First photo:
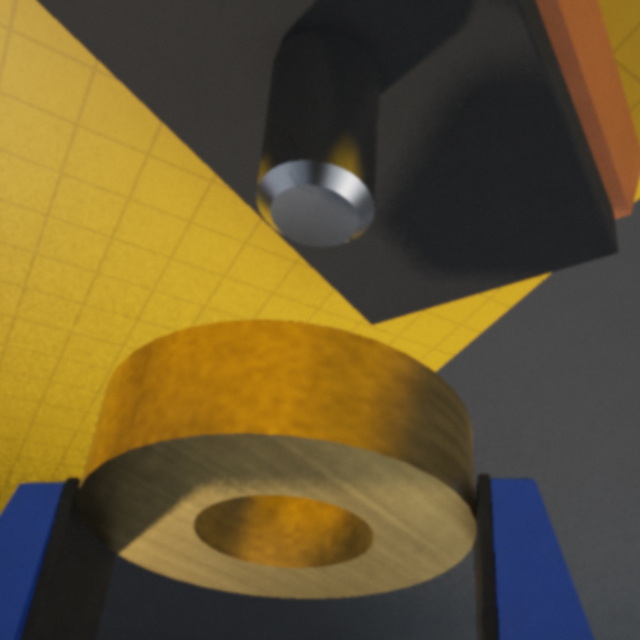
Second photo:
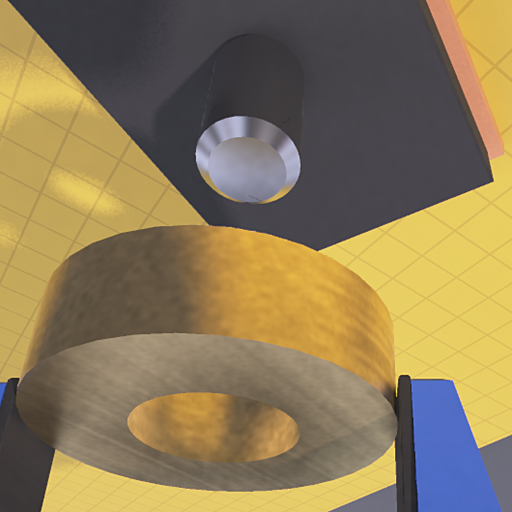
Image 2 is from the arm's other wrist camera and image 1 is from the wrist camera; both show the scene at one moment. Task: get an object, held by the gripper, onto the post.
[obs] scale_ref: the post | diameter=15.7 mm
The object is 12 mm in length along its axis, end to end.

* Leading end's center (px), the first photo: x=296, y=437
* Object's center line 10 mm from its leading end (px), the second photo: x=217, y=411
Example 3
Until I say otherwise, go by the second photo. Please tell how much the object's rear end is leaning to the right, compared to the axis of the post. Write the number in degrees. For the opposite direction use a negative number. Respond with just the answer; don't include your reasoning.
+1.2
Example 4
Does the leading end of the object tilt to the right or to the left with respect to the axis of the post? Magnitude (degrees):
1.2° left
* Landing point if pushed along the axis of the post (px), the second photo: x=247, y=172
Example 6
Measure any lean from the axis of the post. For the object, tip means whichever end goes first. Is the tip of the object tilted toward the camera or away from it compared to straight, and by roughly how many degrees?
Toward the camera, 7.3°
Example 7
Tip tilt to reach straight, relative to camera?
7.3° away from the camera.
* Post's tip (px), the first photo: x=315, y=217
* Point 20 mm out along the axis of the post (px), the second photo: x=234, y=265
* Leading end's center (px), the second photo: x=225, y=337
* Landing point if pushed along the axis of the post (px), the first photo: x=314, y=216
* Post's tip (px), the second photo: x=247, y=171
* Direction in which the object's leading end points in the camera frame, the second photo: [-0.01, -0.87, 0.49]
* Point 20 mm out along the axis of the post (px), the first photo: x=304, y=347
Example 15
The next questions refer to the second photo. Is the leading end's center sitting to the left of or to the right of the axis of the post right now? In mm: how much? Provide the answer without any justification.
0.0 mm
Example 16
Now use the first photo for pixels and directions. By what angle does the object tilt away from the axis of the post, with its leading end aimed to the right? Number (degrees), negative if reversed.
+1.0
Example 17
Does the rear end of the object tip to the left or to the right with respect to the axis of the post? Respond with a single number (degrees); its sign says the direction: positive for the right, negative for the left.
-1.0
